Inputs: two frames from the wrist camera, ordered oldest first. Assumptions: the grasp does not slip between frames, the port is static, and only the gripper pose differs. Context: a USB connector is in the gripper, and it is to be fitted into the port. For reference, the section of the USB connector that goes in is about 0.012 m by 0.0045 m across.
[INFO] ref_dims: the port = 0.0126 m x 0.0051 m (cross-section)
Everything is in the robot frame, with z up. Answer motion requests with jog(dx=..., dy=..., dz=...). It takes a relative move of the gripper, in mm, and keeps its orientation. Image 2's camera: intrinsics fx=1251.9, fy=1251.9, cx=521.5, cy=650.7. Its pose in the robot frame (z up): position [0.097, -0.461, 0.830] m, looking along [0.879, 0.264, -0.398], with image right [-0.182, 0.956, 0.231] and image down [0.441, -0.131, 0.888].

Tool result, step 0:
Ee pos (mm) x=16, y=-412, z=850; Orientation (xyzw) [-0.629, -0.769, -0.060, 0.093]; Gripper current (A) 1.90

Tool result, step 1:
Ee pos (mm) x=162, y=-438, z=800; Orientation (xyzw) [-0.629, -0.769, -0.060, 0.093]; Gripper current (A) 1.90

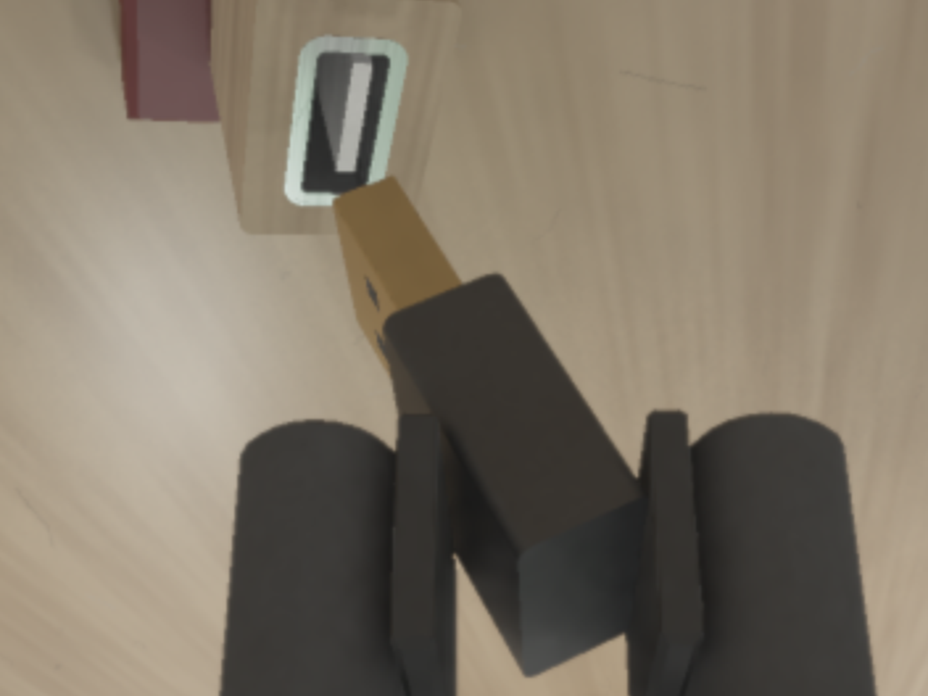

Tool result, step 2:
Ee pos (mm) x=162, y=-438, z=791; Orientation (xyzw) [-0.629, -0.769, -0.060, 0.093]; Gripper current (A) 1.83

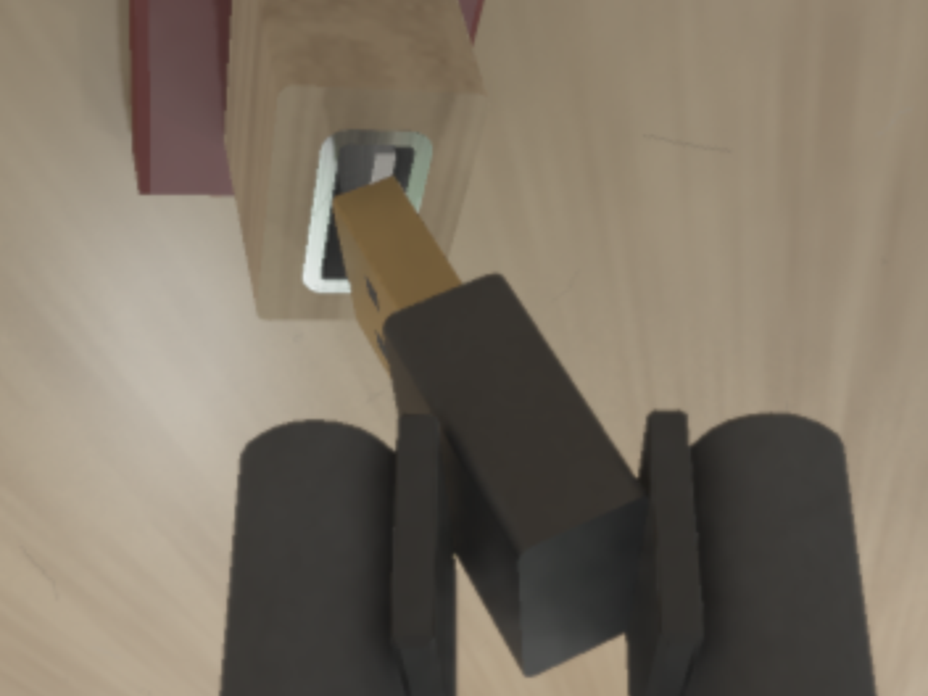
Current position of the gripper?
x=162, y=-438, z=791

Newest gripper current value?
1.83 A
